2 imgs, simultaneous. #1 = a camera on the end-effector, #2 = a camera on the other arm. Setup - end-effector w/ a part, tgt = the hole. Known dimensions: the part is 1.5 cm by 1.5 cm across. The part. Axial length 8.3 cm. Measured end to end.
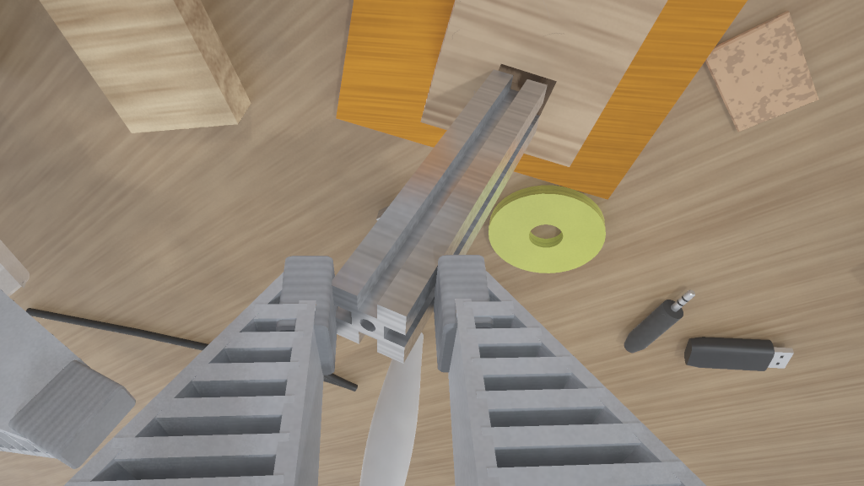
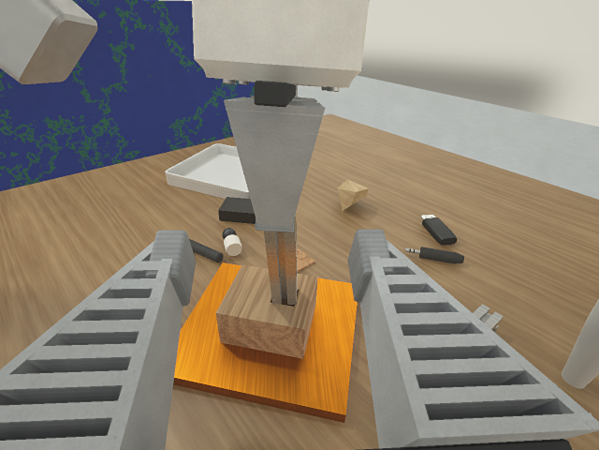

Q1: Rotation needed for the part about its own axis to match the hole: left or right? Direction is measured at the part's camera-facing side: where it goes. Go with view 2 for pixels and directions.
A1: left
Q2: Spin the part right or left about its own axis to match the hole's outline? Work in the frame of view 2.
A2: left
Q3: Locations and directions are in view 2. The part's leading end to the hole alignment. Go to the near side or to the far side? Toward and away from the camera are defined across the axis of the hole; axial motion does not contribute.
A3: far side
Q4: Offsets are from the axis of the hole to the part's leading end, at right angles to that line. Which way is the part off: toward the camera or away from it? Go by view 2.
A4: Toward the camera, 0.7 mm.
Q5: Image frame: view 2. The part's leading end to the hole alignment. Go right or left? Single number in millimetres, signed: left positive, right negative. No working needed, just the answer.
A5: 0.1
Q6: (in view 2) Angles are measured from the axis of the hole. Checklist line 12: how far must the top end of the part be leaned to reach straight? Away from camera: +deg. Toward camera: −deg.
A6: 16°
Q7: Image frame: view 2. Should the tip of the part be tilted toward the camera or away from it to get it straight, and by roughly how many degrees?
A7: Toward the camera, 16°
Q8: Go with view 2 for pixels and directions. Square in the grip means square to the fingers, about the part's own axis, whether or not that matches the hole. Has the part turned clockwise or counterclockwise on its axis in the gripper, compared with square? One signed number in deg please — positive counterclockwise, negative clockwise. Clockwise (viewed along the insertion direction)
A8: -1
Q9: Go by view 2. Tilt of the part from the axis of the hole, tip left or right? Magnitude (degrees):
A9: right, 2°
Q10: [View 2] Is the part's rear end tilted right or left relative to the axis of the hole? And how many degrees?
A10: left, 2°
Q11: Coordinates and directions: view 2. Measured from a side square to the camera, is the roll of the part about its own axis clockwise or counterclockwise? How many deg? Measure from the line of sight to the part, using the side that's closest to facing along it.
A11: clockwise, 6°
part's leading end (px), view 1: (515, 101)
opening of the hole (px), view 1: (518, 96)
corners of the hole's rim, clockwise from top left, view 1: (501, 63), (556, 81), (534, 127), (482, 111)
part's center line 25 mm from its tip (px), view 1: (482, 150)
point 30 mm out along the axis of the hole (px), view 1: (512, 166)
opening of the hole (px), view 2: (284, 295)
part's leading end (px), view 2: (285, 293)
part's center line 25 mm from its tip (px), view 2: (283, 272)
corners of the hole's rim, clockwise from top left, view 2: (276, 285), (299, 289), (294, 306), (269, 302)
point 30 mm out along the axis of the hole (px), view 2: (285, 259)
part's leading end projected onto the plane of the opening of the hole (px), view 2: (285, 296)
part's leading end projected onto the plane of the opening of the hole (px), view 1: (515, 96)
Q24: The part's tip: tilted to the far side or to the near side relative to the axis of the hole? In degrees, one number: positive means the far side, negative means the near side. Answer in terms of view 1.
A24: 3
